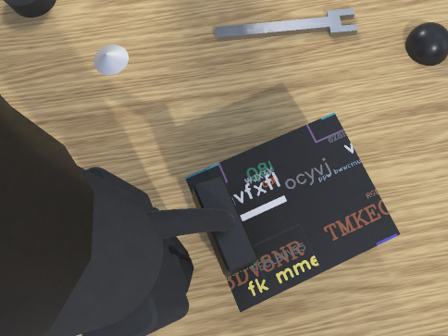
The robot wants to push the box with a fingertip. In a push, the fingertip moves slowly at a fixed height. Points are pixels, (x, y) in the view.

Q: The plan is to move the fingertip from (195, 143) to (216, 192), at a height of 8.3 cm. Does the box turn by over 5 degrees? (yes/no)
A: yes
